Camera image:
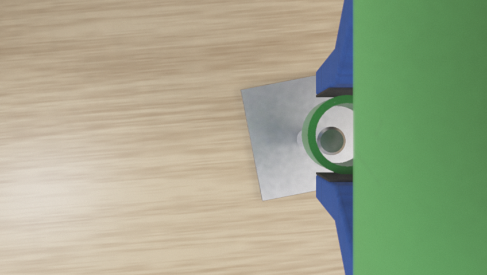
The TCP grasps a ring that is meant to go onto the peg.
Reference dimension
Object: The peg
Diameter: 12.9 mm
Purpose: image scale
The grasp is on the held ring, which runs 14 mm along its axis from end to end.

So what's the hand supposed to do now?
It's lined up and straight, so push it straight on.
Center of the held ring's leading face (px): [337, 134]
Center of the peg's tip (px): [331, 141]
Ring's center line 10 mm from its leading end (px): [344, 134]
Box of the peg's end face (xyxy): [320, 129, 343, 152]
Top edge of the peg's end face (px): [331, 129]
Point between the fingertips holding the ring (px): [345, 134]
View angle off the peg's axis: 13.9 degrees
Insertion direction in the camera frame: [0.00, 0.00, 1.00]
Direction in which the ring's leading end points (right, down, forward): [0.00, -0.01, 1.00]

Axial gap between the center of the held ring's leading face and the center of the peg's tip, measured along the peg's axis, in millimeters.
Can't tell exactly from nearly end-on: about 0 to 15 mm. A look from the side would help.
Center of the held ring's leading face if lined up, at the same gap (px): [336, 141]
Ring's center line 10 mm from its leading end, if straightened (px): [343, 134]
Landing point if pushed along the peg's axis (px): [332, 134]
